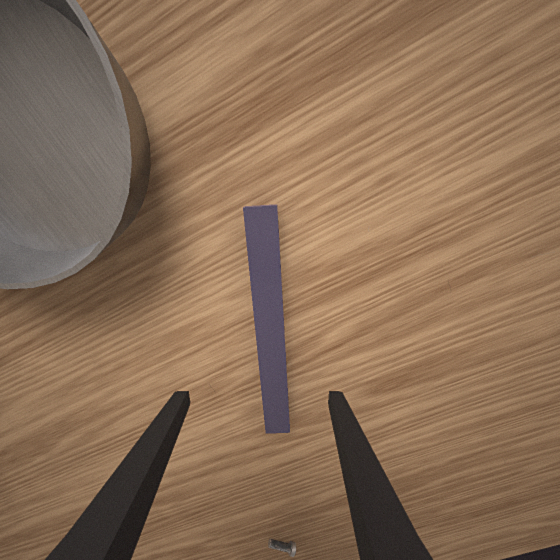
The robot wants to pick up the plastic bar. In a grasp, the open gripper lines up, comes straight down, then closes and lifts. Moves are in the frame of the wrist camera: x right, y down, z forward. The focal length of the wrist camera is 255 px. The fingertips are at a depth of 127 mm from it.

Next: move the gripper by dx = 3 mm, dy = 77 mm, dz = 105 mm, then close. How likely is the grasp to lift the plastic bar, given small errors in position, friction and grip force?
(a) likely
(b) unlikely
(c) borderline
c

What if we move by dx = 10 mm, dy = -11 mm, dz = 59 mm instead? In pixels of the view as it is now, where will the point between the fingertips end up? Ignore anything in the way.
(279, 344)

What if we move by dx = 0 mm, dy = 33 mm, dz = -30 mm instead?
(252, 518)
